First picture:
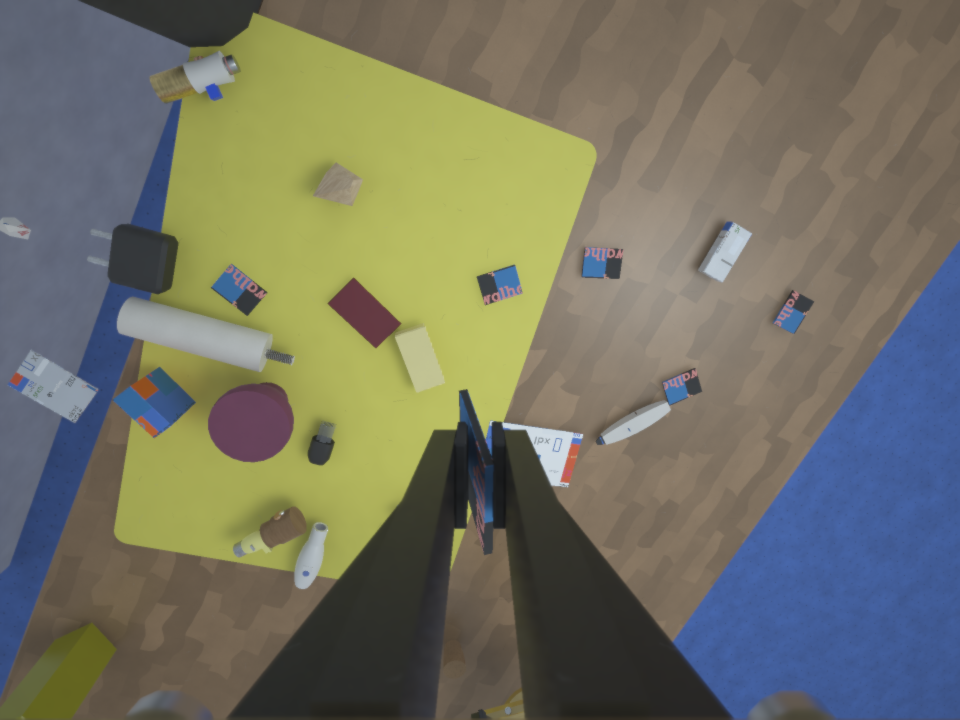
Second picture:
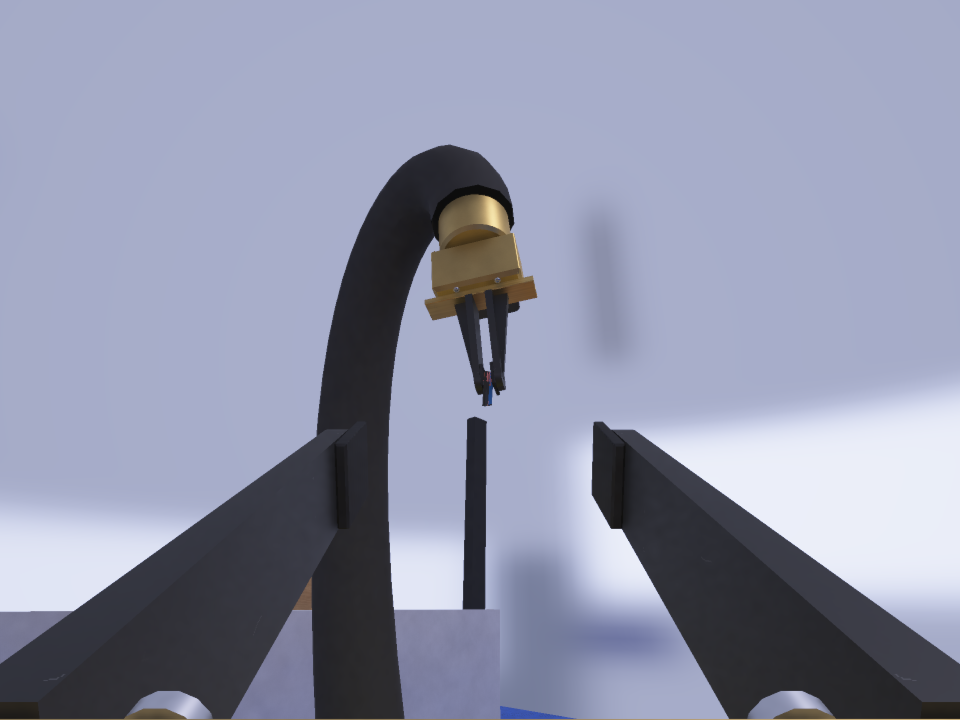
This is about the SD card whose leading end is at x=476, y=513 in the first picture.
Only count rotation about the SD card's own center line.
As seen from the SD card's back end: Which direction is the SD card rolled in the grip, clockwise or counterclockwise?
Counterclockwise
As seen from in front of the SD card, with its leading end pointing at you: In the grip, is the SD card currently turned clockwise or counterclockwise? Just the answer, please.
Clockwise
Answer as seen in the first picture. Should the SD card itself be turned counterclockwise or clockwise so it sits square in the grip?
Clockwise
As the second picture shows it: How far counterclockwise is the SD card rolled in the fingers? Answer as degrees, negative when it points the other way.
-14.5
